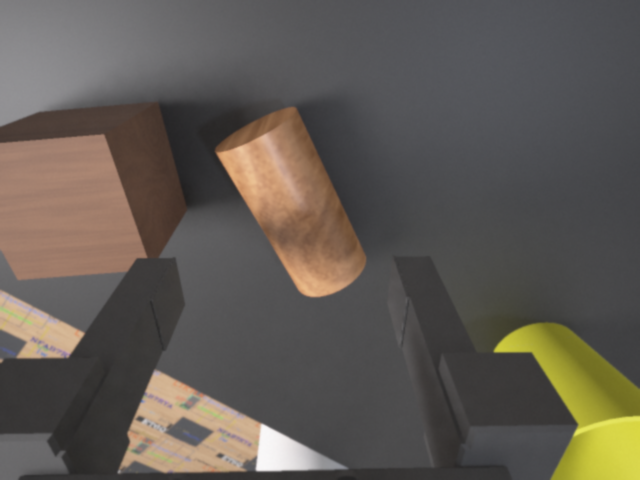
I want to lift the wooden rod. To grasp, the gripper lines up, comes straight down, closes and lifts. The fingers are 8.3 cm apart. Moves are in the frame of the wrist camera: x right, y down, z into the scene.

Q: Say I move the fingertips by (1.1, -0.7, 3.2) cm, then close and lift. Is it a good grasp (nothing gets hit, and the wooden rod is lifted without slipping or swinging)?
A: No

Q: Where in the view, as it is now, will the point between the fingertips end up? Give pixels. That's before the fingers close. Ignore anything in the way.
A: (315, 259)

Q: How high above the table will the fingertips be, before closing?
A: 3.9 cm

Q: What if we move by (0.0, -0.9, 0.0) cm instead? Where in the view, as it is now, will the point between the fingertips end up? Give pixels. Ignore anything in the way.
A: (285, 256)

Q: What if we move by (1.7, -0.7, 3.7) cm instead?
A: (326, 259)
